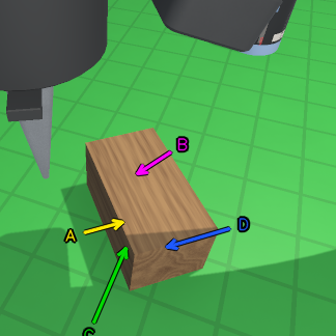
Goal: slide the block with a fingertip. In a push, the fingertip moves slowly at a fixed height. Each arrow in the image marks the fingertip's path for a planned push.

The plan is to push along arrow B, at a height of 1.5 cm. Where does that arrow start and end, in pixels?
From (170, 152) to (137, 173)

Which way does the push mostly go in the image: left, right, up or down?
left

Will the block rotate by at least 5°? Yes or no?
Yes
